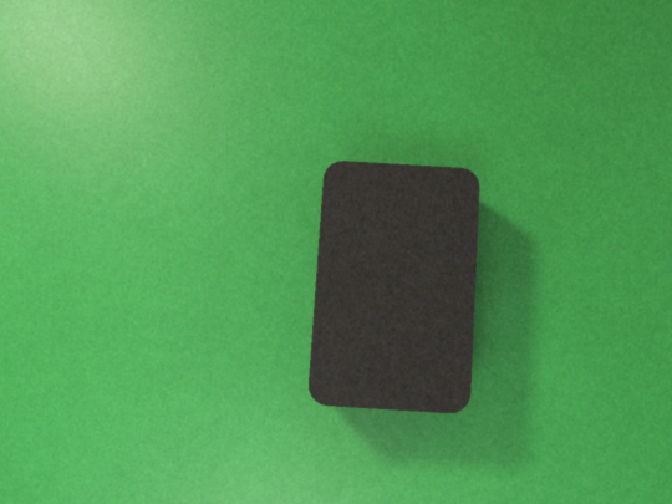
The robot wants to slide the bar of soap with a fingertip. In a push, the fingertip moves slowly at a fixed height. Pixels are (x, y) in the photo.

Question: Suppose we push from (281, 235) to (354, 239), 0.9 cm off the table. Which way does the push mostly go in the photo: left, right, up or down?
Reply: right

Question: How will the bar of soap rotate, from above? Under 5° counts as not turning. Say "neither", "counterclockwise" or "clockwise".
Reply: clockwise
